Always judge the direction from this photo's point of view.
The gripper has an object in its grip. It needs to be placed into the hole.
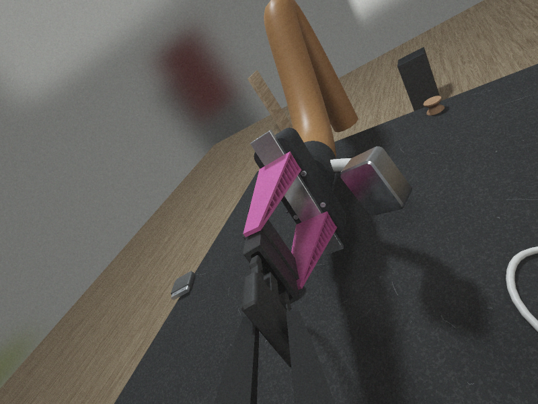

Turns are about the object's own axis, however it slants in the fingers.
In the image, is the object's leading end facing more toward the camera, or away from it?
Away

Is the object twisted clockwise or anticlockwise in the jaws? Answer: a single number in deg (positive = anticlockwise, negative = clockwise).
26

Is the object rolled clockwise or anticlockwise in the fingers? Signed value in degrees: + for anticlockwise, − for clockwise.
26
